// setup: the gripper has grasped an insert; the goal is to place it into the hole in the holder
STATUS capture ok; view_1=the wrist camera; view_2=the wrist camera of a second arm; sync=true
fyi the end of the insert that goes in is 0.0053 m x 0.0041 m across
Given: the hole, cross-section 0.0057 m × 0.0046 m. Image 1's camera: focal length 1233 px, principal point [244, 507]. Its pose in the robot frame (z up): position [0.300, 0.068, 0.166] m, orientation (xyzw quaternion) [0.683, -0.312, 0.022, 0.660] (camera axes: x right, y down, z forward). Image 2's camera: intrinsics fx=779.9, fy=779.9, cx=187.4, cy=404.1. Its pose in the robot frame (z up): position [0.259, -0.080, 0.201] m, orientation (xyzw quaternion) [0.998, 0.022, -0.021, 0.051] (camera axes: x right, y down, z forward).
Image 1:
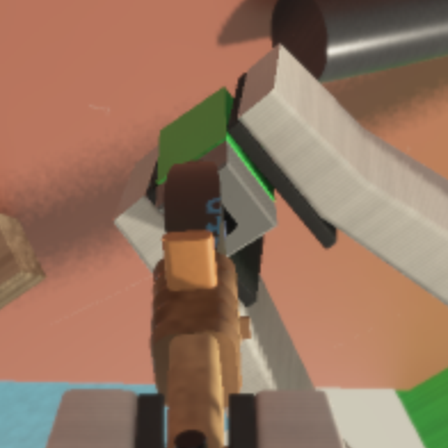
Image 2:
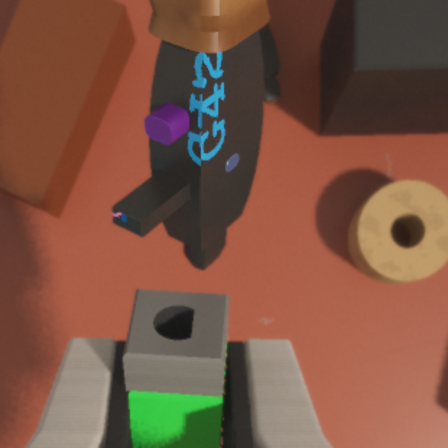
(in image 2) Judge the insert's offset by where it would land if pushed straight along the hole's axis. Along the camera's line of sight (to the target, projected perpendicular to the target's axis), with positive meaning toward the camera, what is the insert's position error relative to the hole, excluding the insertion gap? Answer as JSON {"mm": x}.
{"mm": -7.6}

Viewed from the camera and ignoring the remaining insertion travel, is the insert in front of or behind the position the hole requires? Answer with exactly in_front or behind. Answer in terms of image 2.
behind

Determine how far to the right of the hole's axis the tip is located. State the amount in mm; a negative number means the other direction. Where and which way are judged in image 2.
3.1

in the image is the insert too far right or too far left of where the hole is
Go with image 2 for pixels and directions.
too far right

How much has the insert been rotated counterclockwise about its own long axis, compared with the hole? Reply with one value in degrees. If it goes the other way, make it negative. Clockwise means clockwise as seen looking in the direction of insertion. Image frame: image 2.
-31

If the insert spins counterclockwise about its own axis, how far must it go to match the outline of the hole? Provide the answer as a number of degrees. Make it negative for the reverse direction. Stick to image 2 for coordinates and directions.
31
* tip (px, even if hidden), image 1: [196, 173]
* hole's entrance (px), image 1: [217, 218]
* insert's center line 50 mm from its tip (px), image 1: [196, 423]
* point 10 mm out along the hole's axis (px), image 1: [218, 258]
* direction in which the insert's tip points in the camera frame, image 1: [-0.03, -0.67, 0.74]
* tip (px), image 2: [204, 260]
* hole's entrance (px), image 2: [178, 322]
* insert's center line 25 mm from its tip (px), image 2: [208, 53]
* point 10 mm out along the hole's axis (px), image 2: [177, 254]
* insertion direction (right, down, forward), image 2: [0.00, 0.64, 0.77]
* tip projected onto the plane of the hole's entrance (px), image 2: [204, 278]
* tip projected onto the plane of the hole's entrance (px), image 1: [196, 162]

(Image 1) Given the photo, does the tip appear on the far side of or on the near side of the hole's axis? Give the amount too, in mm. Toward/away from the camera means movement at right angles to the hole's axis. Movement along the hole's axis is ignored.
near side, 7.8 mm
